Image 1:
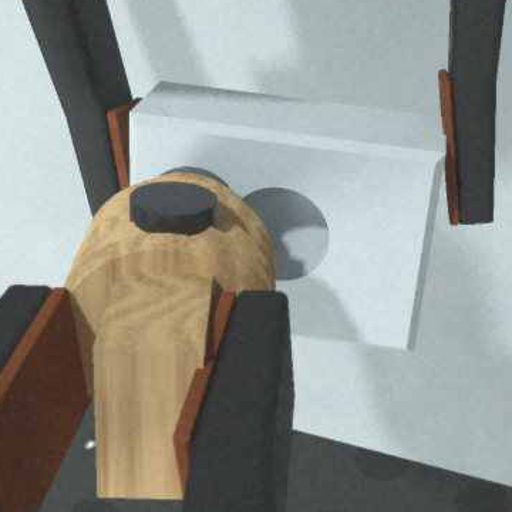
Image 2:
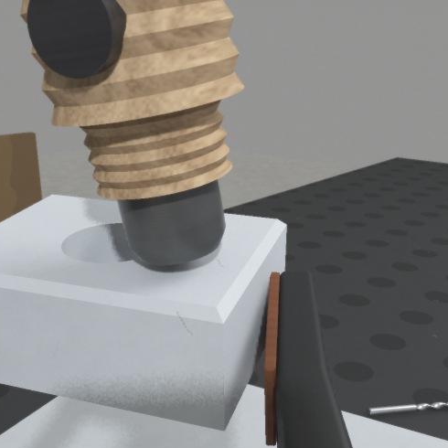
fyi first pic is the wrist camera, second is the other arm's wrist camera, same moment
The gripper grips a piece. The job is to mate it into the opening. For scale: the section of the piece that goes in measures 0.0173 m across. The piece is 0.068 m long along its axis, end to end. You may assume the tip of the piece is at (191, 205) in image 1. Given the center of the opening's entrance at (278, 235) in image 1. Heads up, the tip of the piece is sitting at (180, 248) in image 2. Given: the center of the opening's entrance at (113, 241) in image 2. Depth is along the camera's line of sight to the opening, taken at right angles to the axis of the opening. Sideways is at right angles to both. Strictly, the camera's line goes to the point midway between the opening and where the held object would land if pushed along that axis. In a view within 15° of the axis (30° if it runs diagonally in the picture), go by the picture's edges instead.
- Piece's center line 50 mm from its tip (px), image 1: (163, 348)
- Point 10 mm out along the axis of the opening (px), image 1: (269, 258)
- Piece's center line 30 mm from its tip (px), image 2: (141, 71)
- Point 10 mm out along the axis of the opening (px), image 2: (108, 192)
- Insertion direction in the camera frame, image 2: [0.00, 0.90, 0.44]
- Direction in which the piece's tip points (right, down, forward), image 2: [0.16, 0.90, 0.40]
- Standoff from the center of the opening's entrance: 0.0030 m
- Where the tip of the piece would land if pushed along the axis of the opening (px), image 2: (180, 263)
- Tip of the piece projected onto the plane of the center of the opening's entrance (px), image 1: (194, 199)
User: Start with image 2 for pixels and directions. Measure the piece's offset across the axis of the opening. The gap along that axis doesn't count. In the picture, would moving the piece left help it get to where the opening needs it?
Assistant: Yes
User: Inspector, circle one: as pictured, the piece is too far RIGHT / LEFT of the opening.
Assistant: Right
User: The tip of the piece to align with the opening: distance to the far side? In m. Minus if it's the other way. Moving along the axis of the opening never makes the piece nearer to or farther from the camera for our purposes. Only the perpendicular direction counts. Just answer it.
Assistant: 0.0120
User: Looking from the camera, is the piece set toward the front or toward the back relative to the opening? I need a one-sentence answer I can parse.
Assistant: It is set toward the front.
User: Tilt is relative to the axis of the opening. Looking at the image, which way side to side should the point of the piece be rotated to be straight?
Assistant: Left
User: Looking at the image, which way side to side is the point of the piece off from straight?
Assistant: Right
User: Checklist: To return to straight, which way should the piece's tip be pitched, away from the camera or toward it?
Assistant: The tip should be pitched 4° away from the camera.
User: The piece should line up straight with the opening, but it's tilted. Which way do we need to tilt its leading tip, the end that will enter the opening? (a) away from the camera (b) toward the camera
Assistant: a
